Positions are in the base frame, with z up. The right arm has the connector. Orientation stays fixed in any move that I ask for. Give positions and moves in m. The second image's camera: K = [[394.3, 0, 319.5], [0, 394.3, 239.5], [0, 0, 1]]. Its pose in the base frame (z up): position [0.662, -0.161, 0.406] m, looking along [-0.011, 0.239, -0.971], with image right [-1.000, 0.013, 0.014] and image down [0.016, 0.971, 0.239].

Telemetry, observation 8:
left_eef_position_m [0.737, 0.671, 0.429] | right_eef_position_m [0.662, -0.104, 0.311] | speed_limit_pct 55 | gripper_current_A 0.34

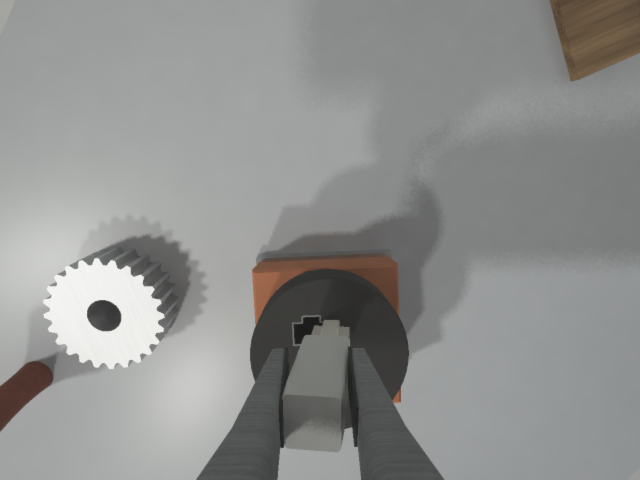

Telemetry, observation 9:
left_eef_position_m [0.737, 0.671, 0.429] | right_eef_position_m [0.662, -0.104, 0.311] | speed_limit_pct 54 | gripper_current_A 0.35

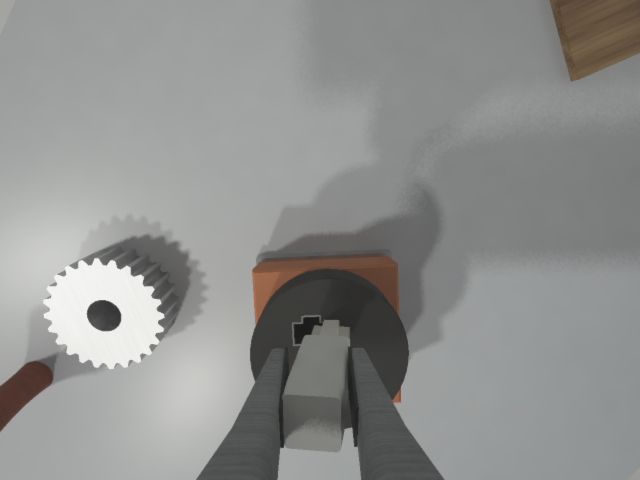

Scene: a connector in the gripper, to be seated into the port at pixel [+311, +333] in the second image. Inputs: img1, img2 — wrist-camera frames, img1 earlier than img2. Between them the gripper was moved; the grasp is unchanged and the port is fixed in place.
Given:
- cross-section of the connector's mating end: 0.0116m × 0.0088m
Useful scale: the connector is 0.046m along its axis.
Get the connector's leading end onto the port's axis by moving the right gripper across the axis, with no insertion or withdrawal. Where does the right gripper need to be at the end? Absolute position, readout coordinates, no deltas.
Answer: [0.669, -0.104, 0.311]
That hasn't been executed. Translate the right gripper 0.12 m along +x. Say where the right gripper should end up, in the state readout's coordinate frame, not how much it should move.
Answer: [0.782, -0.104, 0.311]
